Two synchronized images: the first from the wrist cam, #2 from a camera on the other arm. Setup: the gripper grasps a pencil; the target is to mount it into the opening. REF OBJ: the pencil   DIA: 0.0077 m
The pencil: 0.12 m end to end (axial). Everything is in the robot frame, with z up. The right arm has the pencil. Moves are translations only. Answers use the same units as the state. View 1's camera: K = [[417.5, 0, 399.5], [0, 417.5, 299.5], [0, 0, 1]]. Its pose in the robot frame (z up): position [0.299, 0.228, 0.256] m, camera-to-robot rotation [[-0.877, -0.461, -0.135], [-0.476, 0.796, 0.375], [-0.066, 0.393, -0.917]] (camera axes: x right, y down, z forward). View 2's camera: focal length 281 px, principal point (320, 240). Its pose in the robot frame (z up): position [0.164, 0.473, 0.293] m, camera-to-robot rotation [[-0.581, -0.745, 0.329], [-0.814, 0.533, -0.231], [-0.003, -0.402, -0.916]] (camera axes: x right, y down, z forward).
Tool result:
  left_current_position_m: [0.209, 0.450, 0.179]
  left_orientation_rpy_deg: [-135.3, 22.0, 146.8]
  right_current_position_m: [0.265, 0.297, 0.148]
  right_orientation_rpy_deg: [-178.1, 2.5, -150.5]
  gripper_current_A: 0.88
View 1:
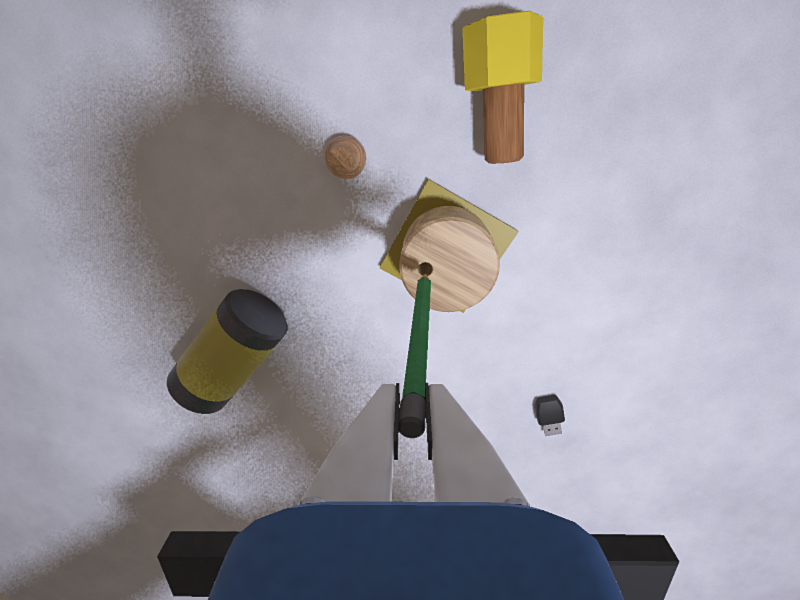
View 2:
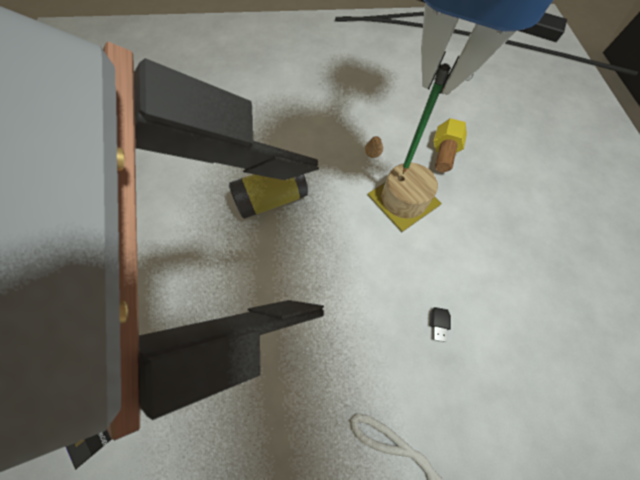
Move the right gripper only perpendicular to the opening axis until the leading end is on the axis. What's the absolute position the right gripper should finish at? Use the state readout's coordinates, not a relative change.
[0.265, 0.297, 0.148]
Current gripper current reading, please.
0.88 A
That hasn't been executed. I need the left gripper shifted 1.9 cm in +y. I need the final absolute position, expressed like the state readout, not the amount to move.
[0.209, 0.469, 0.179]
